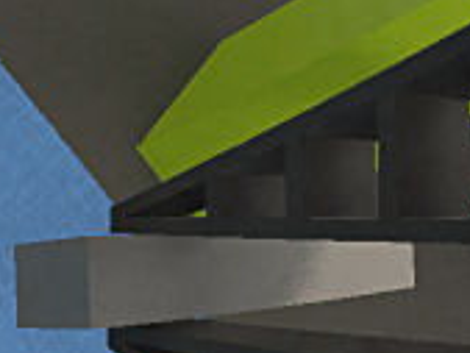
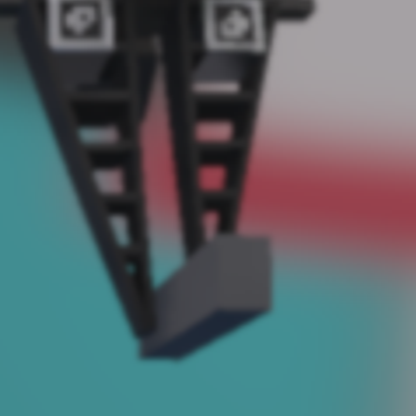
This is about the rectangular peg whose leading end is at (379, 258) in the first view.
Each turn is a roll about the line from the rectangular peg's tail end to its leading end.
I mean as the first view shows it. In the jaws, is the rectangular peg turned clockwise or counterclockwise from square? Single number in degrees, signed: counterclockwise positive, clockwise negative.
+6
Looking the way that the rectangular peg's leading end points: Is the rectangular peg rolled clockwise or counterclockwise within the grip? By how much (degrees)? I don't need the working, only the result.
6° counterclockwise
